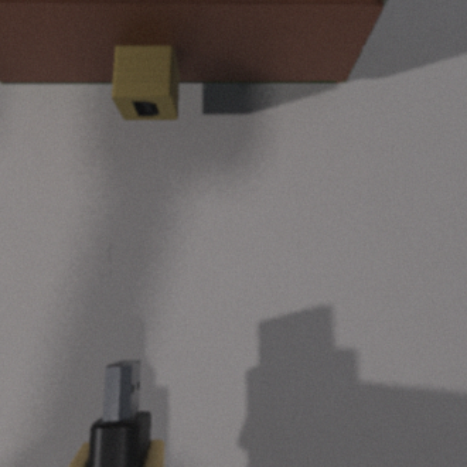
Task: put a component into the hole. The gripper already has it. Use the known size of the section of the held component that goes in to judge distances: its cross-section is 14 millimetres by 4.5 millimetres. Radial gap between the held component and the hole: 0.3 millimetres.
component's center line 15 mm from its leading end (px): [120, 455]
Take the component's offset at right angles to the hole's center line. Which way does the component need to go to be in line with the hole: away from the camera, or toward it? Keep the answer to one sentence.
It needs to go away from the camera.
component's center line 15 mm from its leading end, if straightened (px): [119, 455]
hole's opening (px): [146, 109]
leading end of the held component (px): [124, 362]
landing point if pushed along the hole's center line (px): [140, 102]
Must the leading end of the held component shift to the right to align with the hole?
yes
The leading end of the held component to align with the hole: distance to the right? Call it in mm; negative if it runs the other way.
1.3
